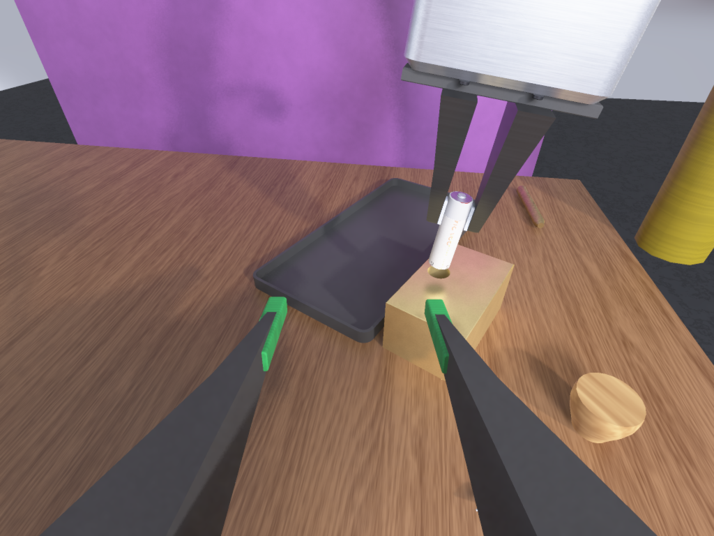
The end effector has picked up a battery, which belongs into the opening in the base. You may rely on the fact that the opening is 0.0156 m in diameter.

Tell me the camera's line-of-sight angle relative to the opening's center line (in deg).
53

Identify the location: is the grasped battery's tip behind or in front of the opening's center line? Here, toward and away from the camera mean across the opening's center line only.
in front

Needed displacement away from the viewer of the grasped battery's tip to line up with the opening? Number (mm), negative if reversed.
+5.6

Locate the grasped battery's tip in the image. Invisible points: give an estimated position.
(439, 263)

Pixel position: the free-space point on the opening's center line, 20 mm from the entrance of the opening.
(443, 247)

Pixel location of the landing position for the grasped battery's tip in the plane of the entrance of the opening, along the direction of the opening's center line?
(436, 276)

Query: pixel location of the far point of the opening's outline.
(439, 265)

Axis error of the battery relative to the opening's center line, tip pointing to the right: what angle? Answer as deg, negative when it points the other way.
-7

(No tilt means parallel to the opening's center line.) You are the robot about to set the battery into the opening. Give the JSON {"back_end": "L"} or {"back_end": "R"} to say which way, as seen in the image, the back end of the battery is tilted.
{"back_end": "R"}

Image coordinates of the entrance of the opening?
(438, 271)
